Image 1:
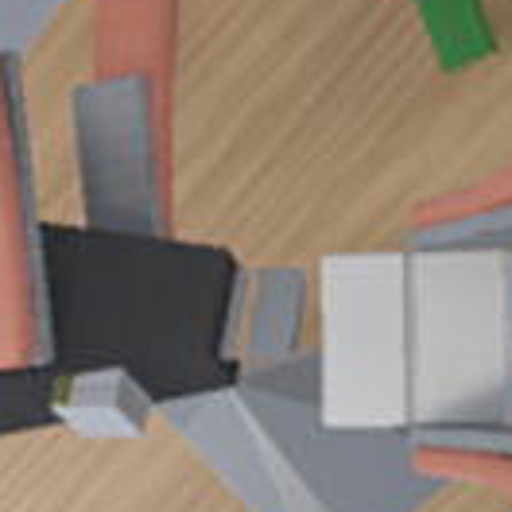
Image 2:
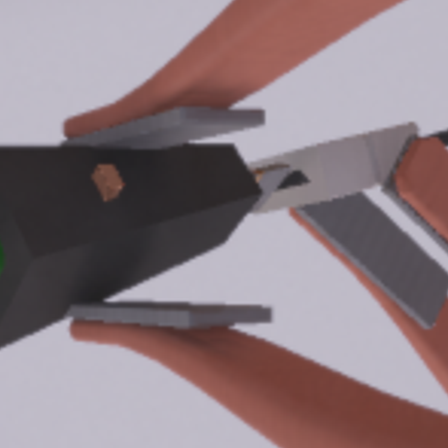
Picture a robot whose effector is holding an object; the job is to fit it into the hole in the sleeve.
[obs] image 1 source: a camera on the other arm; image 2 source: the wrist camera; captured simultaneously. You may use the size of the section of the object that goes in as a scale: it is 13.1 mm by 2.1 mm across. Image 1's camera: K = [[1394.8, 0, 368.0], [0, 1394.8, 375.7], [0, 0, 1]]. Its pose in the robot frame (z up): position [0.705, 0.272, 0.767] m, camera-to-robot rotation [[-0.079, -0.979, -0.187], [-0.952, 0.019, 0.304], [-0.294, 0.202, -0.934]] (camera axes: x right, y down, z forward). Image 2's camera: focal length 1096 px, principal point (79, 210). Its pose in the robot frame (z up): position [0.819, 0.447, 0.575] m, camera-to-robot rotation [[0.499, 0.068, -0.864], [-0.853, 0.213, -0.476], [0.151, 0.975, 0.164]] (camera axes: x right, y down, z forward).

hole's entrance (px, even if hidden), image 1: (335, 341)
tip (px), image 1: (299, 315)
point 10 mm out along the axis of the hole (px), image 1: (261, 343)
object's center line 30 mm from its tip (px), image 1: (87, 322)
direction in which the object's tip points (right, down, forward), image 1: [0.95, -0.02, -0.31]
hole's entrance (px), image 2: (282, 181)
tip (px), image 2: (273, 183)
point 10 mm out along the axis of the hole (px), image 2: (236, 193)
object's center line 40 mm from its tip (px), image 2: (61, 236)
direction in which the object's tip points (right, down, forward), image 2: [0.85, -0.20, 0.48]
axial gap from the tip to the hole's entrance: 0.48 cm
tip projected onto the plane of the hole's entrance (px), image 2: (295, 178)
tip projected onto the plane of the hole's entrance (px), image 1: (335, 314)
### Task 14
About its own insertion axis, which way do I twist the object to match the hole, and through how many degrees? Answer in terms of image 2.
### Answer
Clockwise, through 26.8 degrees.
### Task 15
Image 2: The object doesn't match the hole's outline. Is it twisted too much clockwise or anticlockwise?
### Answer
anticlockwise
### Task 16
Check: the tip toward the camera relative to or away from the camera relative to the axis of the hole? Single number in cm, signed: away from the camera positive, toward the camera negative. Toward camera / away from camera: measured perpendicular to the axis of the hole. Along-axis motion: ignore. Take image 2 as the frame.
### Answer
-0.34
